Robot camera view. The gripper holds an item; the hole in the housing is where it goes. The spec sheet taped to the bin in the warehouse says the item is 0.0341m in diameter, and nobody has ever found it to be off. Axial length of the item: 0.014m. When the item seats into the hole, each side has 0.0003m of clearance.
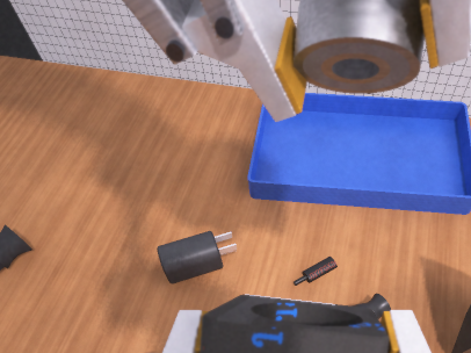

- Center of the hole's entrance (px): (306, 313)
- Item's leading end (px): (355, 69)
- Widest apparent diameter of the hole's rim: 113 px
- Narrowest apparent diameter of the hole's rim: 20 px
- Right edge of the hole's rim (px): (363, 319)
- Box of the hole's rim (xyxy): [250, 303, 363, 326]
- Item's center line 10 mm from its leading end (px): (359, 29)
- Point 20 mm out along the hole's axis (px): (313, 248)
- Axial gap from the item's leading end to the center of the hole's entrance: 69.1 mm
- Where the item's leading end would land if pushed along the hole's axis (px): (326, 316)
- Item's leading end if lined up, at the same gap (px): (332, 71)
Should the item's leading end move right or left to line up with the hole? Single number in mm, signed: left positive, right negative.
+6.2
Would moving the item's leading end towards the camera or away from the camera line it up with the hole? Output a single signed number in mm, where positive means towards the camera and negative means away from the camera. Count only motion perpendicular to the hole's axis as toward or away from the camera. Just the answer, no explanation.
-2.1
